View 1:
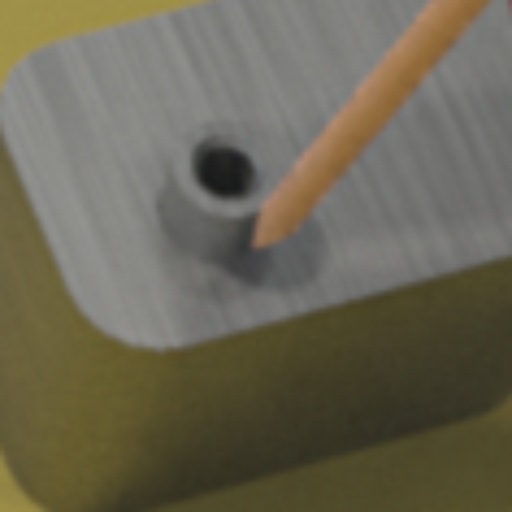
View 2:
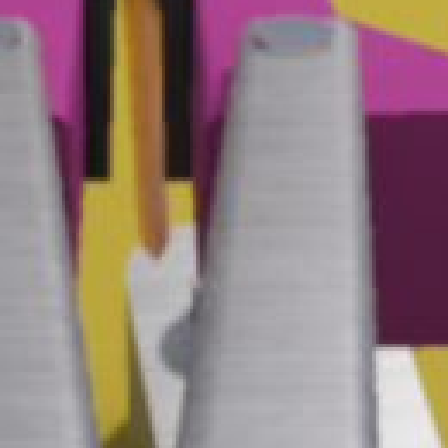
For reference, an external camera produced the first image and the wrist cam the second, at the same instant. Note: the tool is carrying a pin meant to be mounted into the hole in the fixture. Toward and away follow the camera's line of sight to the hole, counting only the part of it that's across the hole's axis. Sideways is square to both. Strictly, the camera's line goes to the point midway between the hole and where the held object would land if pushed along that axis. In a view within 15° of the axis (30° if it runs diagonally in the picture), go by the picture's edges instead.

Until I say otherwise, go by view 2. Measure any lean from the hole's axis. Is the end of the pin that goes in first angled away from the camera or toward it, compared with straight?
away
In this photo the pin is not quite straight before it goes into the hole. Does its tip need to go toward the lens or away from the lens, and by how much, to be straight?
Toward the lens, 10°
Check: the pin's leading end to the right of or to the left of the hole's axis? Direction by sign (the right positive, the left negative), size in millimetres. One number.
-9
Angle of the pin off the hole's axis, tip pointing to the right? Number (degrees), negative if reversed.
1
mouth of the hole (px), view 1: (228, 167)
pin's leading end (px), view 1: (256, 246)
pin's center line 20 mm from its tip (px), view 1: (350, 134)
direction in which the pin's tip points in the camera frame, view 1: [-0.23, 0.47, 0.85]
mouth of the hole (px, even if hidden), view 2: (233, 275)
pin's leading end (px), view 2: (156, 260)
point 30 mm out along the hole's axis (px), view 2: (245, 88)
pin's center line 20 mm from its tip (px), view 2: (150, 168)
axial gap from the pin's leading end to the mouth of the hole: 2 mm
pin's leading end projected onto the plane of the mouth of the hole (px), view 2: (155, 274)
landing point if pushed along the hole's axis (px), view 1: (250, 259)
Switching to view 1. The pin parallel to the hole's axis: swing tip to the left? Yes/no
no
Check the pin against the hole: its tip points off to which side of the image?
Left
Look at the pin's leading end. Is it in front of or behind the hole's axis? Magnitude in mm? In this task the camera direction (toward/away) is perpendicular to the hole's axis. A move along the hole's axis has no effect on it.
7 mm in front
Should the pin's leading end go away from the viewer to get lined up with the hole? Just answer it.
yes
